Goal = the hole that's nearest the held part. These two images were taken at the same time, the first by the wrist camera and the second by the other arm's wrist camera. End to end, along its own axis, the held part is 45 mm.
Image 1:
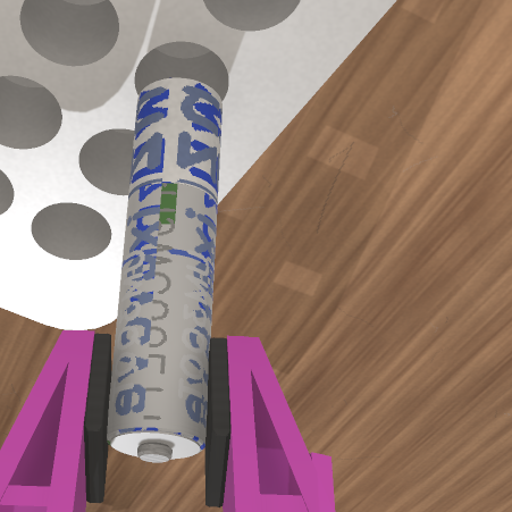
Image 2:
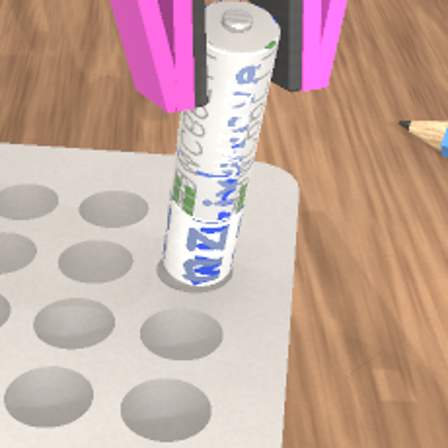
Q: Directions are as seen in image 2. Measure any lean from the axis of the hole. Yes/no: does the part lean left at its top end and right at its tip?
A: no

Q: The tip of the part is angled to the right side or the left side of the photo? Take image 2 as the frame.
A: It is angled to the left side.

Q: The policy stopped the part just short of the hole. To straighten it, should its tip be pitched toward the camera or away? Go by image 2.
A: Its tip should be pitched toward the camera.

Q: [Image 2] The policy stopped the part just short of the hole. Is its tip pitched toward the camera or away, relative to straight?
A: Its tip is pitched away from the camera.

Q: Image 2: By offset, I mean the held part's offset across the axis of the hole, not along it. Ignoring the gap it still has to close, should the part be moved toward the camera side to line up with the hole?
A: No

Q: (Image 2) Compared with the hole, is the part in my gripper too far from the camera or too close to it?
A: It's too close to the camera.
